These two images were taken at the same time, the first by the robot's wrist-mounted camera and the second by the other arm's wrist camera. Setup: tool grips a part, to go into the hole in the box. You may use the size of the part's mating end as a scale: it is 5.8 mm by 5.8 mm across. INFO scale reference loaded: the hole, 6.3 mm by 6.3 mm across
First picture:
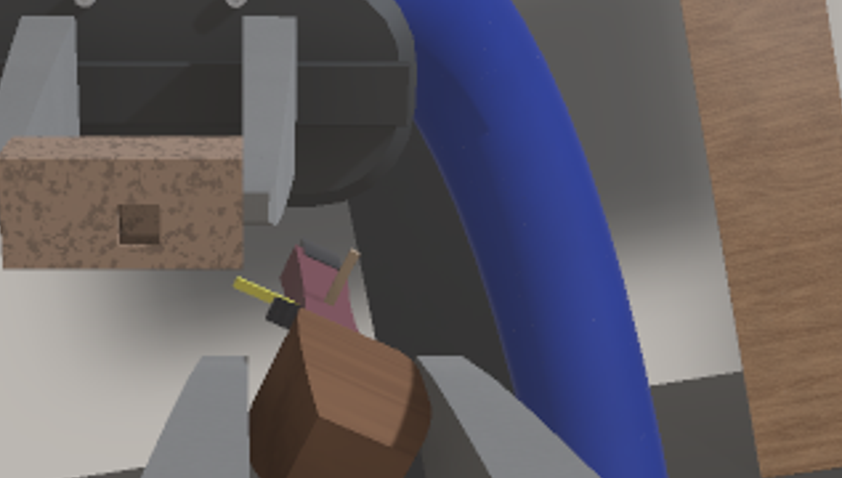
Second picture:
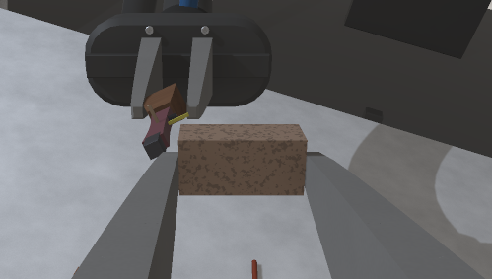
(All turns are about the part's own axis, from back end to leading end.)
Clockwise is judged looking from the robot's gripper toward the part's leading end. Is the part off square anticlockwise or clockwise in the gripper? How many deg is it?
Clockwise, 24.9 deg

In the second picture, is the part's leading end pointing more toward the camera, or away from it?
Toward
